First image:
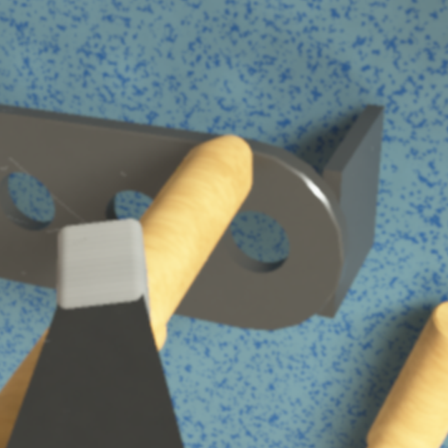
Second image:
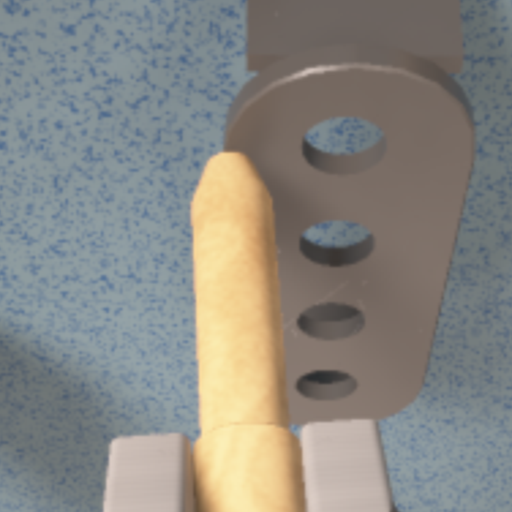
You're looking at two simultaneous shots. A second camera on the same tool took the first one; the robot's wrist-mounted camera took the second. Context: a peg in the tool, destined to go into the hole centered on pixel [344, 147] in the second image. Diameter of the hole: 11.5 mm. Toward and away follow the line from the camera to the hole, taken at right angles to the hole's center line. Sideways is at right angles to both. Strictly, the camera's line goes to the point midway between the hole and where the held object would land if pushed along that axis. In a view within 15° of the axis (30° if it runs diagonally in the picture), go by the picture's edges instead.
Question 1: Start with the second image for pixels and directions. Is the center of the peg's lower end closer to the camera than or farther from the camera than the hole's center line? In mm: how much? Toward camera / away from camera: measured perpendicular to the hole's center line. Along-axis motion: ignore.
Farther, 3.9 mm
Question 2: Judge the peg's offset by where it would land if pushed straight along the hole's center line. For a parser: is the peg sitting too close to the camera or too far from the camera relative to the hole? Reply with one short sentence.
It is too far from the camera.
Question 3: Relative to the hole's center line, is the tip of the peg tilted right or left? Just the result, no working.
Left
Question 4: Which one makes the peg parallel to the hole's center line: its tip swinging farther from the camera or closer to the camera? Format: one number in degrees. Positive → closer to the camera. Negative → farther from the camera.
1
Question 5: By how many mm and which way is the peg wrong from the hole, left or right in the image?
15.6 mm left
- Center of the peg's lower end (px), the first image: (231, 153)
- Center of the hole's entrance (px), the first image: (255, 242)
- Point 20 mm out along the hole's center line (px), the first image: (210, 306)
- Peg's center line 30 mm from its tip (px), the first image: (159, 259)
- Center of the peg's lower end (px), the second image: (229, 168)
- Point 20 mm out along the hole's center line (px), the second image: (347, 269)
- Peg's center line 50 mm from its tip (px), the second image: (249, 495)
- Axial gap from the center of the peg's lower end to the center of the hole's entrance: 0.4 mm
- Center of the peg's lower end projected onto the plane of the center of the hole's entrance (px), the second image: (230, 165)
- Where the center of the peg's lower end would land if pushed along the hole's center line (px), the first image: (232, 152)
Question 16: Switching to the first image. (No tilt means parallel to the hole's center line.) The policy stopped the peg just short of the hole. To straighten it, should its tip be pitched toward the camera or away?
Its tip should be pitched away from the camera.
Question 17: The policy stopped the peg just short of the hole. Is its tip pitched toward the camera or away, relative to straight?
Its tip is pitched toward the camera.
